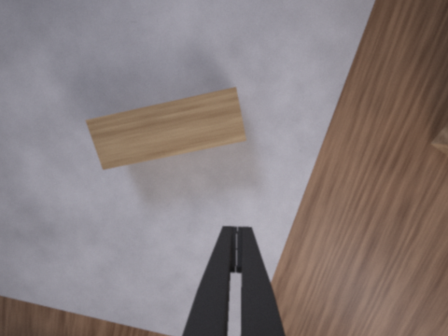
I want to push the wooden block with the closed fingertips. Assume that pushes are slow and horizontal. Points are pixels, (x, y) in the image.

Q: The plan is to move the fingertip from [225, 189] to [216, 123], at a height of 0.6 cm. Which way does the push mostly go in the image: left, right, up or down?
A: up

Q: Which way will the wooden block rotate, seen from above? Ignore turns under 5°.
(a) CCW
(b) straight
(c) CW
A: a
